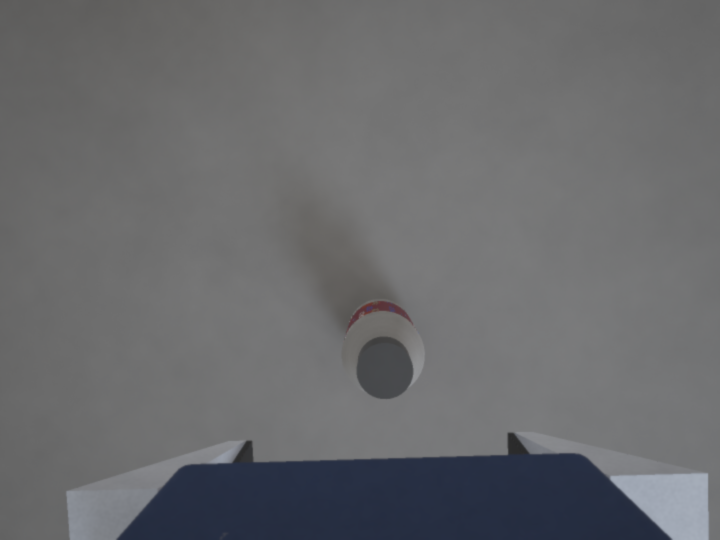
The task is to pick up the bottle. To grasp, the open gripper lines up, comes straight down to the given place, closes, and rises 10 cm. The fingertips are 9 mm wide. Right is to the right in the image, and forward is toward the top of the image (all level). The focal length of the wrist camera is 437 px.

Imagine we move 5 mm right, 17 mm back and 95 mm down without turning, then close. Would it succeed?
No

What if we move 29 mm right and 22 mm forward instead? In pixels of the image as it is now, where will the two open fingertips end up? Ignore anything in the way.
(341, 387) and (599, 378)

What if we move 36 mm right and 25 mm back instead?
(362, 528) and (617, 521)

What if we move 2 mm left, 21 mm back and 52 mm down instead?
(281, 445) and (466, 439)

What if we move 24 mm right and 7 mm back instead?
(326, 474) and (582, 467)

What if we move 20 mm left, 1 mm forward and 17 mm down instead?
(212, 427) and (437, 420)

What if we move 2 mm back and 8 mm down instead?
(259, 447) and (499, 440)

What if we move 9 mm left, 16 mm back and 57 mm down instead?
(267, 429) and (447, 424)
